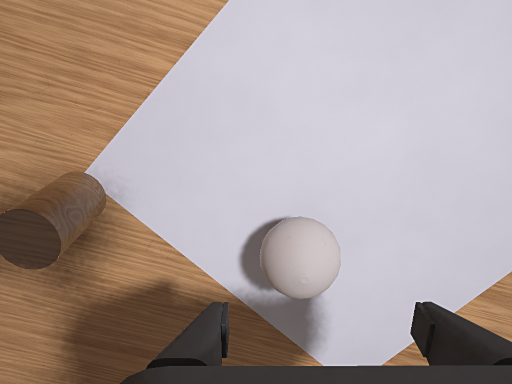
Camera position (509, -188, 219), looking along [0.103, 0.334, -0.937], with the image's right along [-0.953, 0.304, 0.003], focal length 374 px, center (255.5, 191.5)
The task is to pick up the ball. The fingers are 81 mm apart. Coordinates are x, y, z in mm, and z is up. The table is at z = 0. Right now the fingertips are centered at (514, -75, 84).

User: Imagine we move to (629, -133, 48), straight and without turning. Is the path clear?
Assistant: No

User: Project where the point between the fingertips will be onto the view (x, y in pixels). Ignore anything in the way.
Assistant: (62, 237)

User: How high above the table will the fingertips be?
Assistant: 48 mm

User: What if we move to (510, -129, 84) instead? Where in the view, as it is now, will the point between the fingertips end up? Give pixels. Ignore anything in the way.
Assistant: (298, 205)

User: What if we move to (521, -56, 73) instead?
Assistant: (314, 336)

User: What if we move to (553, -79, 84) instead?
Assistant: (234, 331)

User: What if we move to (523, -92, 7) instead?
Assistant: (279, 217)
